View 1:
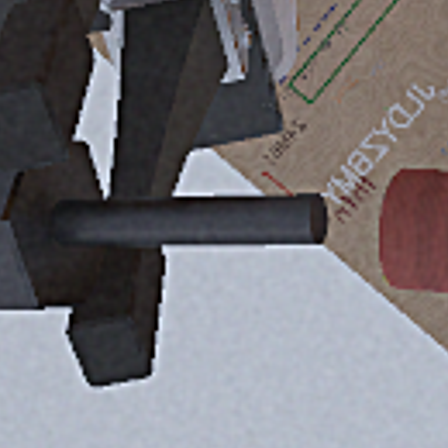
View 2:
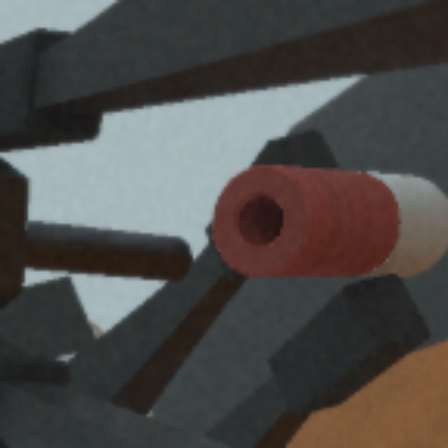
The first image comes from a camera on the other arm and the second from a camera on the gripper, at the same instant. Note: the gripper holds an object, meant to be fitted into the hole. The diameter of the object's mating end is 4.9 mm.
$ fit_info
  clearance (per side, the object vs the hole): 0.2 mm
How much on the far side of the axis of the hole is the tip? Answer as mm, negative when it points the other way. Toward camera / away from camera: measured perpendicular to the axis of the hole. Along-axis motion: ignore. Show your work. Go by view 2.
View 2: tip at (174, 259), hole at (257, 221)
View 1: tip at (319, 219), hole at (397, 228)
Let g be the gap along the axis, d the offset away from view 2's camera, and s the offset downward in view 2
s ≈ 4.3 mm
In view 2 it looks 7.9 mm out along the axis: 0.58 g + 0.81 d - 0.02 s = 7.9
In view 1 it looks 7.4 mm out along the axis: 0.95 g + 0.27 d + 0.17 s = 7.4
Solving: g = 5.3 mm, d = 6.1 mm
Answer: 6.1
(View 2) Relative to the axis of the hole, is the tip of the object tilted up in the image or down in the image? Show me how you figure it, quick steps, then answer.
Tip at (174, 259)
20 mm back along its center line: (31, 245)
If it were straight, that would be at (38, 257)
The difference has a component of 12.2 px up in the image
At about 10.11 px/mm, that's 12.2 / 10.11 = 1.2 mm
Its rear end leans asin(1.2 / 20) = 3° that way, so its tip points down in the image
Answer: down
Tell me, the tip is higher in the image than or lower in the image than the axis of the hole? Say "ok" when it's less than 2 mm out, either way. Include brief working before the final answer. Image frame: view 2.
Tip at (174, 259), hole at (257, 221)
Gap along the axis ≈ 5.4 mm
Pushed straight in, it lands at (206, 259)
Its miss has a component of 39.8 px down in the image
Scale that way ≈ 9.32 px/mm
Offset = 39.8 / 9.32 = 4.3 mm
Answer: lower
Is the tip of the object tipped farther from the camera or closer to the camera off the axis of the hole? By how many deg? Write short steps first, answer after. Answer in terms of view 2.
If it were straight, the object would be seen about 39° from end-on
It's seen about 42° from end-on
Its rear end leans 42 - 39 = 3° farther from the camera, so its tip points closer to the camera
Answer: 3 deg closer
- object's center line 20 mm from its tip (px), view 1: (133, 221)
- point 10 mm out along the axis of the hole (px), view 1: (304, 221)
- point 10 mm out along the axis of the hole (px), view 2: (194, 218)
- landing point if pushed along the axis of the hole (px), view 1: (372, 223)
